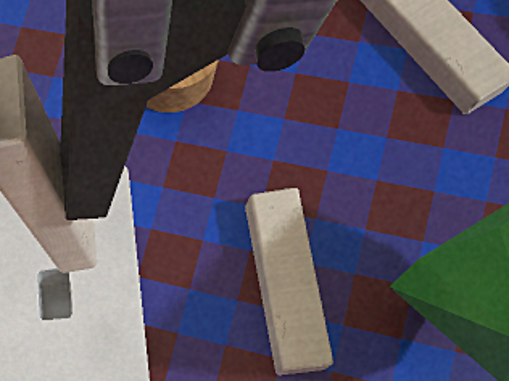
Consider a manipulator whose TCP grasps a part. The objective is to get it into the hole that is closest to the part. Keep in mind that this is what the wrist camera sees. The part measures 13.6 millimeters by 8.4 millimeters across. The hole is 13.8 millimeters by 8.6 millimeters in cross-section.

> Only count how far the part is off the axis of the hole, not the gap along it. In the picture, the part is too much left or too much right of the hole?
Too much right

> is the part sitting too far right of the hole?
yes

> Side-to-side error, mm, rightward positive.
7 mm

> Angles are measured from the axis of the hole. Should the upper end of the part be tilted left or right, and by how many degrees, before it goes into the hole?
Right, 10 degrees

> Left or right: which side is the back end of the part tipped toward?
Left

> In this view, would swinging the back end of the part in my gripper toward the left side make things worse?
Yes
